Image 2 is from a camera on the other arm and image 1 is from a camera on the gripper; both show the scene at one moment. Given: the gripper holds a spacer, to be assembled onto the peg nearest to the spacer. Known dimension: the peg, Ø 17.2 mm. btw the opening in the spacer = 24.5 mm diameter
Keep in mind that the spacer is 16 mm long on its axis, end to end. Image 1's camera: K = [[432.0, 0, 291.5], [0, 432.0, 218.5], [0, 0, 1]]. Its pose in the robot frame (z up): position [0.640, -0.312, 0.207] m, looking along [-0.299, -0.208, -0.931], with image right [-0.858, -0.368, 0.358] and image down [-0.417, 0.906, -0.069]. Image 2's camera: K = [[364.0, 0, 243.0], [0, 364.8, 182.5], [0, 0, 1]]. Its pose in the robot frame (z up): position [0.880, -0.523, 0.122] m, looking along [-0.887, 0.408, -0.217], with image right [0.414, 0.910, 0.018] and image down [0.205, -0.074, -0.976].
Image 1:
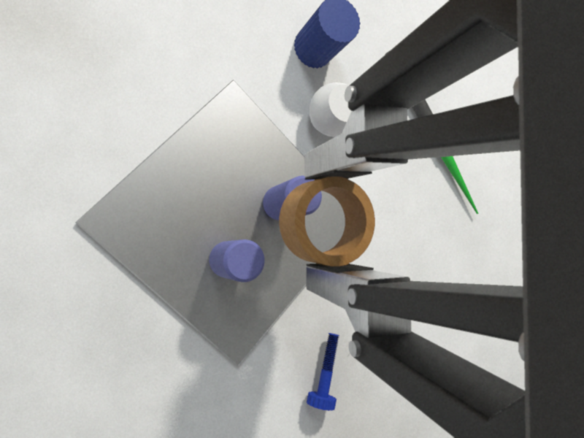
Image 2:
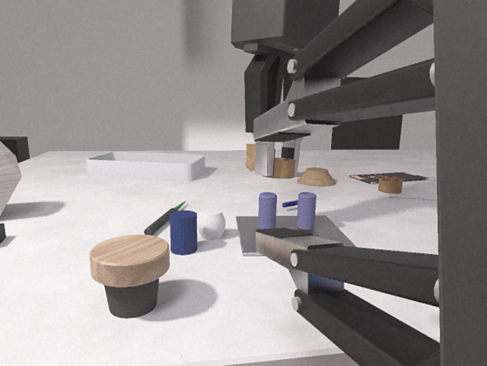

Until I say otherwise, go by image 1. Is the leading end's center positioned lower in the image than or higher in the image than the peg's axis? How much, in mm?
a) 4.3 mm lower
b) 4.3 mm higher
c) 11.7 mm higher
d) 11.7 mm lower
d
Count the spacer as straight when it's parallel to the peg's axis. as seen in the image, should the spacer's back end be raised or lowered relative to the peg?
it should be raised.
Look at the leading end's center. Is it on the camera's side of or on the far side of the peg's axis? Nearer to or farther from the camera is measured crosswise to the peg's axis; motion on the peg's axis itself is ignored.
Camera's side
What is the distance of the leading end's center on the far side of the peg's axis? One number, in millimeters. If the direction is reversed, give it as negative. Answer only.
-4.3
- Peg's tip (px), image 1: (304, 195)
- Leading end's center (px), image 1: (317, 221)
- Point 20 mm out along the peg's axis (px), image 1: (324, 188)
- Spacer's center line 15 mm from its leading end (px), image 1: (334, 221)
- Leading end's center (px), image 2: (277, 176)
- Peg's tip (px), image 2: (268, 194)
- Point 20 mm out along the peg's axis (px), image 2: (268, 173)
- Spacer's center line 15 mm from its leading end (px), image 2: (278, 160)
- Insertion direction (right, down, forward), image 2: [-0.02, 0.98, 0.22]
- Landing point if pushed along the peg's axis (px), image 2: (277, 192)
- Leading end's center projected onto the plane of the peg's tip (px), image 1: (302, 224)
